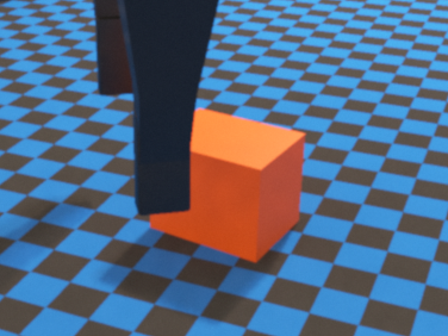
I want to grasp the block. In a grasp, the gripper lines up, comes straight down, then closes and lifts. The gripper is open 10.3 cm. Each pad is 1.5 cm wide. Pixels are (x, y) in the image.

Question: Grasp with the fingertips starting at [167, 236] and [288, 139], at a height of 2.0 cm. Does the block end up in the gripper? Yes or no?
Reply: Yes
